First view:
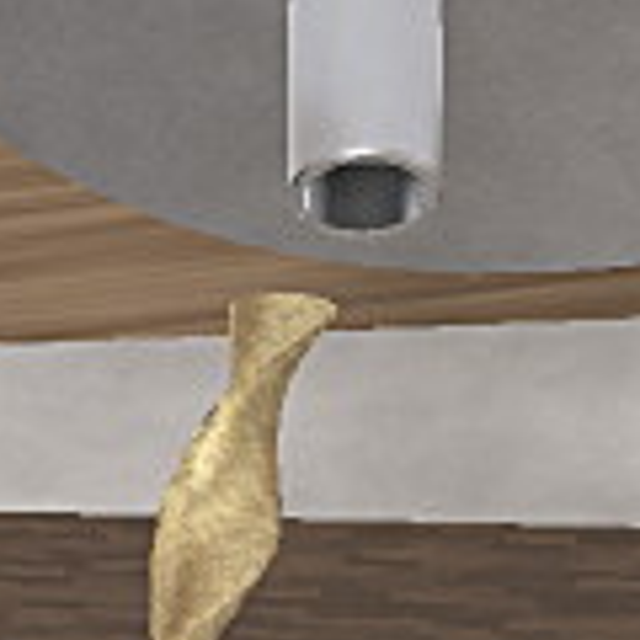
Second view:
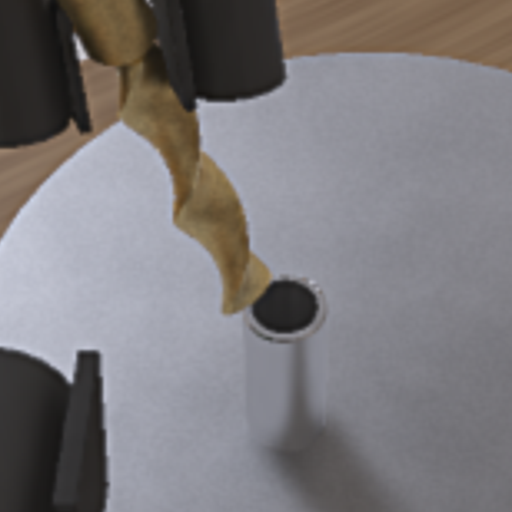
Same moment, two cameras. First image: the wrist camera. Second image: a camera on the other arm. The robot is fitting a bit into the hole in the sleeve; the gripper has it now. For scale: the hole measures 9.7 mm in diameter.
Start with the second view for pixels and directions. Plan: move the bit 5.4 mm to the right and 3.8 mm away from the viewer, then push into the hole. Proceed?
Not yet. Swing the bit's back end 14° to the right and 3° away from the viewer, pivoting on its leading end. Then make that move, and slide it straight in.
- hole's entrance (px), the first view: (364,197)
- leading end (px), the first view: (283,308)
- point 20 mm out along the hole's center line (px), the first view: (364,424)
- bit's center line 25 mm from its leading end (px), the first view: (201,586)
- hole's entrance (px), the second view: (284,306)
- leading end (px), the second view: (246,292)
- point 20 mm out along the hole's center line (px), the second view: (283,221)
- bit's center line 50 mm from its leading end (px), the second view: (139,74)
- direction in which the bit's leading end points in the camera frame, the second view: [0.21, 0.51, 0.83]
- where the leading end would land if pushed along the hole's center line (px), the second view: (247,328)
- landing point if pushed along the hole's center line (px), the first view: (284,210)

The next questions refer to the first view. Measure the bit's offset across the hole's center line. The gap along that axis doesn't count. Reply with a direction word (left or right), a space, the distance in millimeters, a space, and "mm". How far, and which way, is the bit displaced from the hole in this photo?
left 6.4 mm

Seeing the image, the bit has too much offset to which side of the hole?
The left
